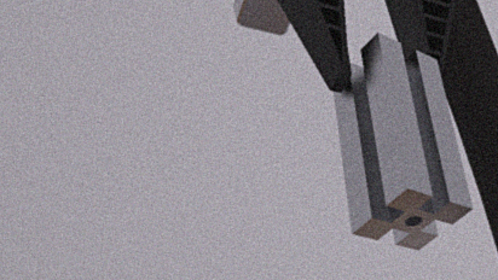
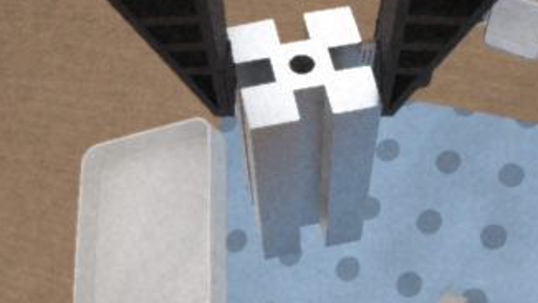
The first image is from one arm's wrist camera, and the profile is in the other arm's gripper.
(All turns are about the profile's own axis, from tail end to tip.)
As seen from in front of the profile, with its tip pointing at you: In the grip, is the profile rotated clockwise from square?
Yes
